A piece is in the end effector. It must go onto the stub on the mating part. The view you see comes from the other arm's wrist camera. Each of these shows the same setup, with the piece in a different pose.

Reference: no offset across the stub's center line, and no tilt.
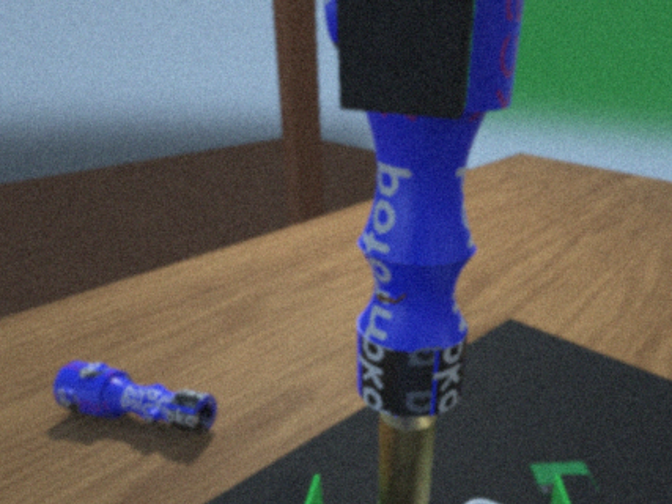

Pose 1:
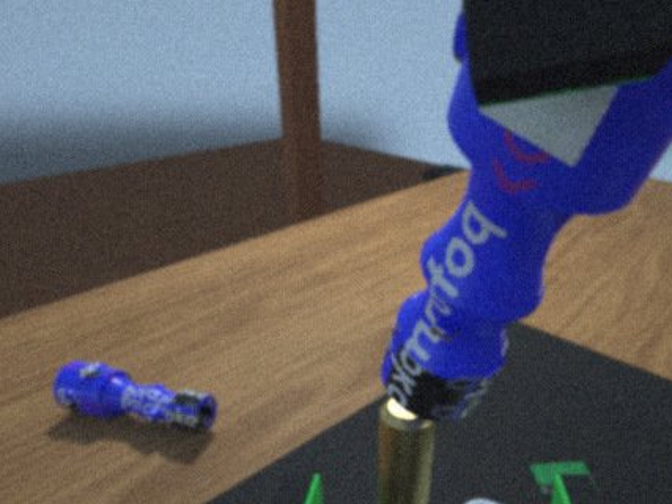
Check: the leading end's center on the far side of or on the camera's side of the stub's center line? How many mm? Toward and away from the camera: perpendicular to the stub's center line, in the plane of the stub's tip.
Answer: Camera's side, 0.2 mm
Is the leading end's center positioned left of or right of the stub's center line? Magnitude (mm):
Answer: Right, 4.9 mm
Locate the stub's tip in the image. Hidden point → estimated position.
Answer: [408, 406]

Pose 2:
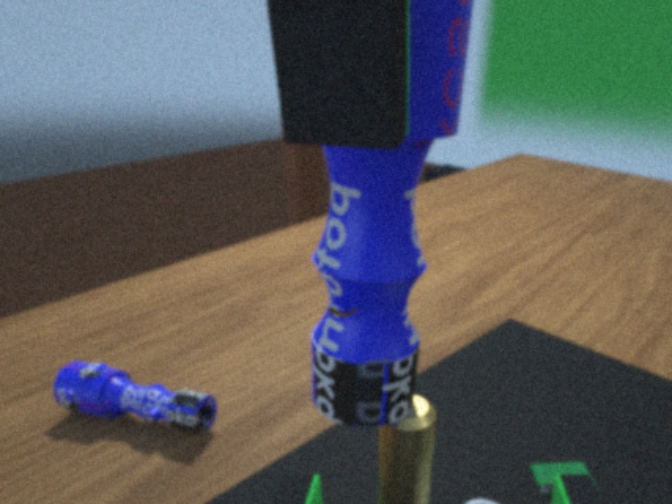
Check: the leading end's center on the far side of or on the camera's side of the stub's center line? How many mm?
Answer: Far side, 2.3 mm
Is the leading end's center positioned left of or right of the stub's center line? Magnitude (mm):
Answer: Left, 10.4 mm
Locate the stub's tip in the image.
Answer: [408, 406]

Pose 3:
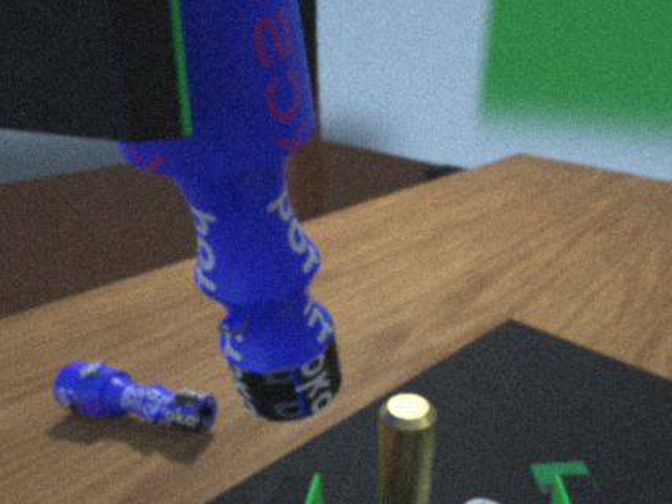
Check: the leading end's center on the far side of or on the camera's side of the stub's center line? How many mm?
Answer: Far side, 5.6 mm
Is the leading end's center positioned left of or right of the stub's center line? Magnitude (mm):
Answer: Left, 26.7 mm
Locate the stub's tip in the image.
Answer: [408, 406]

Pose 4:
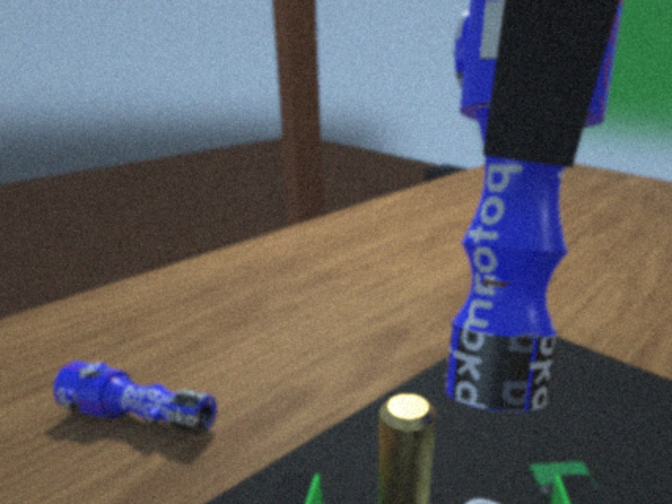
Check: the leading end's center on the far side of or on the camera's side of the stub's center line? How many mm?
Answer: Far side, 3.1 mm
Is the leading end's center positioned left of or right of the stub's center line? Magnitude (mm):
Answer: Right, 19.7 mm
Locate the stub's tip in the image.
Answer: [408, 406]

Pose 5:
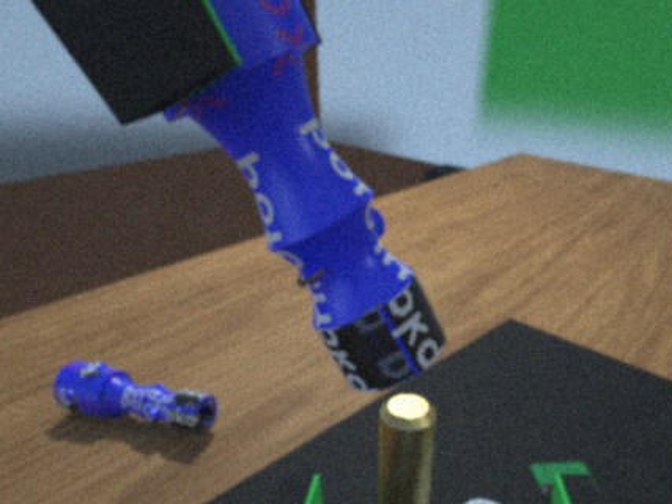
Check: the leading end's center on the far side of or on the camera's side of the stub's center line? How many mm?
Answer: Camera's side, 0.4 mm
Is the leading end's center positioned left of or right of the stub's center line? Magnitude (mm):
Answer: Left, 2.9 mm
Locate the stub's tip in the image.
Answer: [408, 406]

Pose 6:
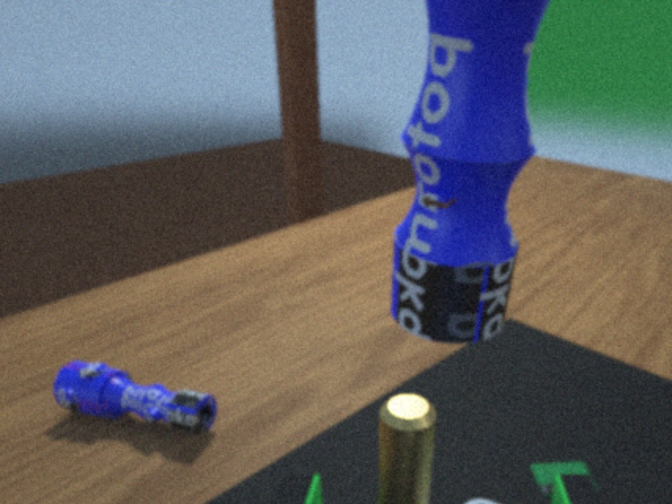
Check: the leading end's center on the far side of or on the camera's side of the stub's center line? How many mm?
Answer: Camera's side, 1.1 mm
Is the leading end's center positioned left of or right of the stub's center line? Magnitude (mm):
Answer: Right, 7.0 mm
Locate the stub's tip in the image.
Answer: [408, 406]

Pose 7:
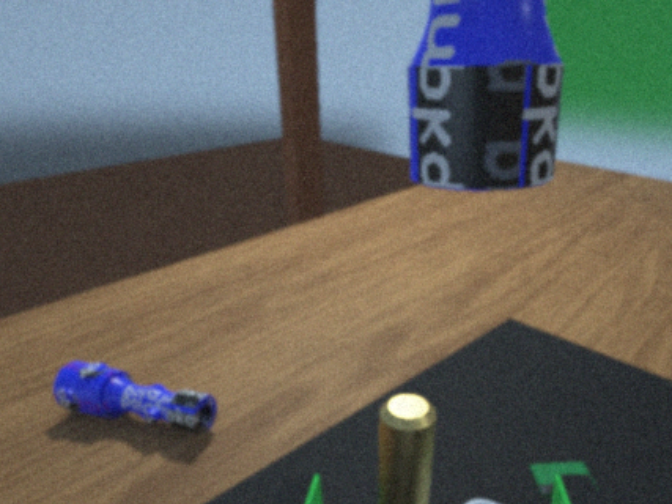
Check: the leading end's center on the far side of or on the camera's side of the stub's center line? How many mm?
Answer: Camera's side, 9.2 mm
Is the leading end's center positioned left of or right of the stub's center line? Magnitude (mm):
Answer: Right, 10.4 mm
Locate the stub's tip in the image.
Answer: [408, 406]
